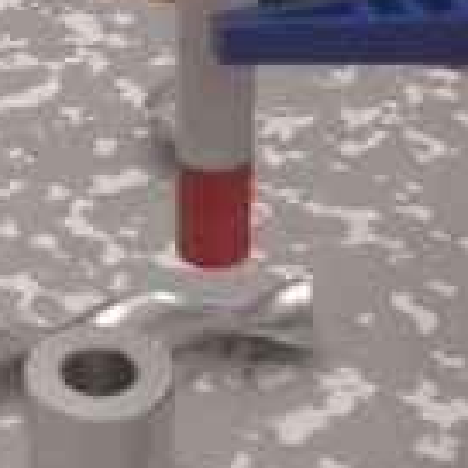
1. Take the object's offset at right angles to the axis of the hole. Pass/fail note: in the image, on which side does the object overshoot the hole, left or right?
Right
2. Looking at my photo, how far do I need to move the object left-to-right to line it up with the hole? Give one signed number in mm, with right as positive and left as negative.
-16.0 mm
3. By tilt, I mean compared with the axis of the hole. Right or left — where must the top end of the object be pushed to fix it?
It must be pushed to the right.
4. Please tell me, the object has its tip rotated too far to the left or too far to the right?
Too far to the right.
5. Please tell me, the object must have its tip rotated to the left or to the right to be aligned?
To the left.
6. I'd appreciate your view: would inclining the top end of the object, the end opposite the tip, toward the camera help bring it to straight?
Yes
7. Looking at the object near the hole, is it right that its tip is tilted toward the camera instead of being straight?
Yes
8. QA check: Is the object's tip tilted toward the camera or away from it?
The tip is tilted 6° toward the camera.
